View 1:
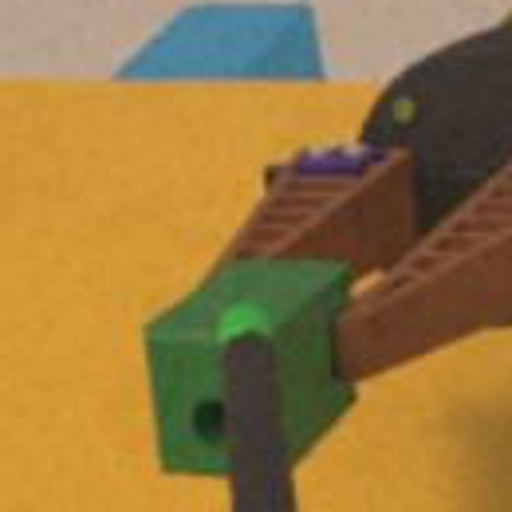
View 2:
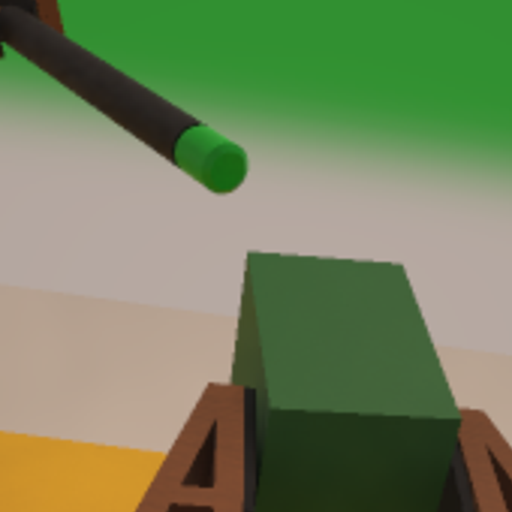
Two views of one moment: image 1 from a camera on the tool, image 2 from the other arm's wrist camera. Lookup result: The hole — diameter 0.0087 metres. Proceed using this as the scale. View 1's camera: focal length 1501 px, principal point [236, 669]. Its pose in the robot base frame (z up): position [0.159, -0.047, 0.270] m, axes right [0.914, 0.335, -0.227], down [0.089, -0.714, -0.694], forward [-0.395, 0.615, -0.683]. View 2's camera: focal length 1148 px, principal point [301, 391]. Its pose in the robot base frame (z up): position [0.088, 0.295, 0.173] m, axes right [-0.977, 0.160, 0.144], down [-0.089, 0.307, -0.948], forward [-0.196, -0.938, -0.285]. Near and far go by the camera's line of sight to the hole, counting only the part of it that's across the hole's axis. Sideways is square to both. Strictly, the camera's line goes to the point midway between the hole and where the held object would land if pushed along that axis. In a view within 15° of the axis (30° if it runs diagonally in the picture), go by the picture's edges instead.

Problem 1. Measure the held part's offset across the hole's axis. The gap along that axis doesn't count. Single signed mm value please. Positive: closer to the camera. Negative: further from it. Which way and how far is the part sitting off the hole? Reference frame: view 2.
23.6
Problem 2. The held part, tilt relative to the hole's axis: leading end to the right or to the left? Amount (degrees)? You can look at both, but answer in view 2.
right, 25°
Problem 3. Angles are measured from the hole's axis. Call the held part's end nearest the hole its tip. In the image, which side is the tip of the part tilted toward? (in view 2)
Right
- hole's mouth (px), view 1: [215, 423]
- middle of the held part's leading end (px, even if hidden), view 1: [245, 327]
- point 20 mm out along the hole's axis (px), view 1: [163, 471]
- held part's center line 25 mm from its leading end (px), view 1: [252, 399]
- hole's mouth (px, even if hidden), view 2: [301, 342]
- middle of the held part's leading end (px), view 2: [228, 171]
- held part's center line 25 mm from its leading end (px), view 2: [155, 122]
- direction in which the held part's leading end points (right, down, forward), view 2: [0.52, 0.46, -0.72]
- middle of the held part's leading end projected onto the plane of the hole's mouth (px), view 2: [233, 207]
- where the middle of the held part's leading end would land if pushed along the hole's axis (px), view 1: [276, 301]
